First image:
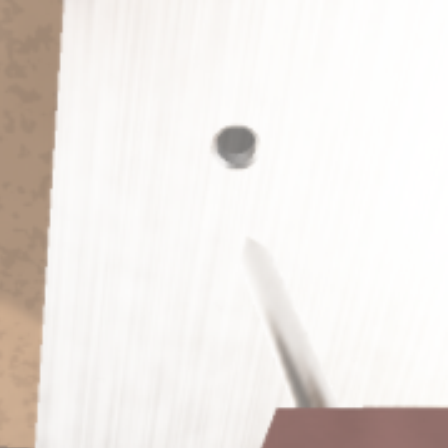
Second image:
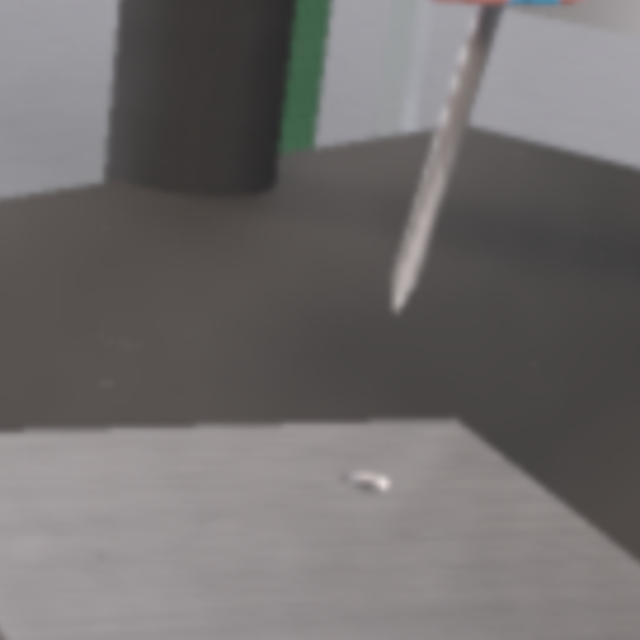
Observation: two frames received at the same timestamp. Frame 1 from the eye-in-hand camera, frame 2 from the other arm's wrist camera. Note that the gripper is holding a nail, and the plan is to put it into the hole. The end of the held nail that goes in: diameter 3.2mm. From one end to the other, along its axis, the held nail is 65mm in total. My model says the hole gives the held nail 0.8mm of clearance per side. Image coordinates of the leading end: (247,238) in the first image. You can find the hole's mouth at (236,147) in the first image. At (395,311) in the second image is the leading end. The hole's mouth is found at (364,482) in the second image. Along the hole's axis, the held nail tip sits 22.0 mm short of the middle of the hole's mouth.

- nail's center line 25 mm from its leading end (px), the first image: (305,381)
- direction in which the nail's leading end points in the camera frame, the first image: [-0.28, -0.42, 0.86]
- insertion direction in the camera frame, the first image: [-0.14, -0.51, 0.85]
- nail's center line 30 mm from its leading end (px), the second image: (469,70)
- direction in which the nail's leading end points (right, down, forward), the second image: [-0.23, 0.87, 0.43]
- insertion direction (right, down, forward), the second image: [-0.09, 0.93, 0.36]
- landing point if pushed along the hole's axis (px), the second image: (371,482)
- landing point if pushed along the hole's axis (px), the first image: (240,142)
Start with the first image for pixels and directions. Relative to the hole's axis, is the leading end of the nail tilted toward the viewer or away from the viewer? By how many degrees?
away, 5 deg
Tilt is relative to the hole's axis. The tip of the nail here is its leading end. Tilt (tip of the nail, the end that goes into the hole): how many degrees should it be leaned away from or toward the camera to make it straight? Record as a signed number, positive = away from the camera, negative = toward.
-5°
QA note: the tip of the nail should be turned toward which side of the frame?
Right
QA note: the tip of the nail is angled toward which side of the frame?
Left
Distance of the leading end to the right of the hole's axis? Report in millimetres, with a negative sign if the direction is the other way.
0.5
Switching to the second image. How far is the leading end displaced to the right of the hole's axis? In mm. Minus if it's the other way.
0.8
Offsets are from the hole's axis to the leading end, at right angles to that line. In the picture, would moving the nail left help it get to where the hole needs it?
Yes
